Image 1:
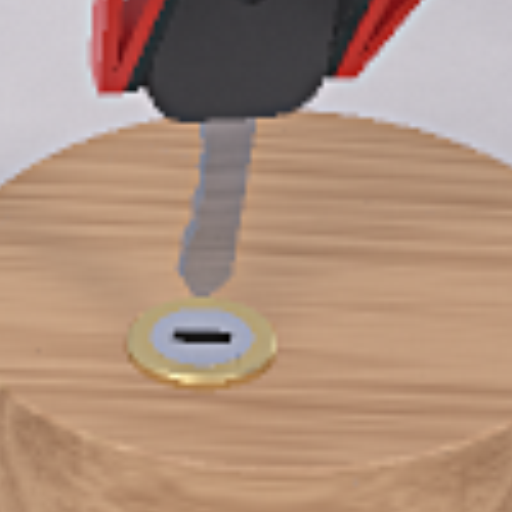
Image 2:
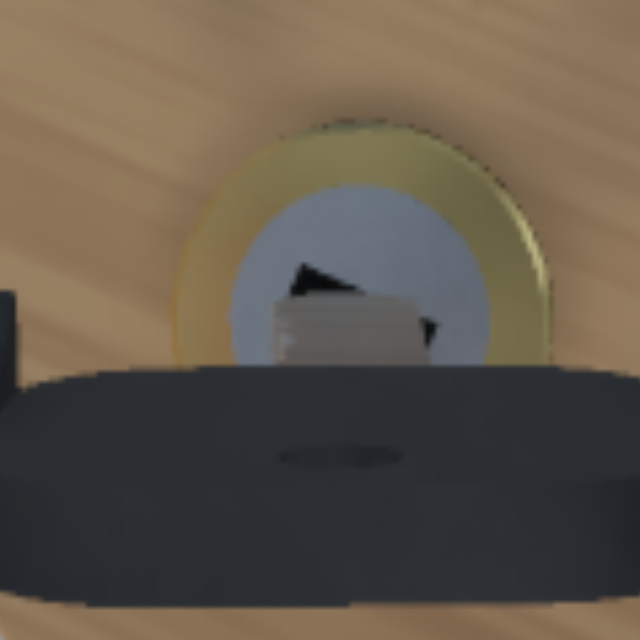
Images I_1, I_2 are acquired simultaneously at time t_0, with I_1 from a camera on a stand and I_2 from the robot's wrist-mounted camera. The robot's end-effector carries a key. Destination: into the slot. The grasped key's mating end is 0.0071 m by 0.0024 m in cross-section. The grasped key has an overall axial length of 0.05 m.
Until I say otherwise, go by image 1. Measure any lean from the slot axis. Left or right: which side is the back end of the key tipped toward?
Right

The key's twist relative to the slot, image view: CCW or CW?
CCW

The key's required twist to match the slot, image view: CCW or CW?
CW

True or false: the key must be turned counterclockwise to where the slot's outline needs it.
False
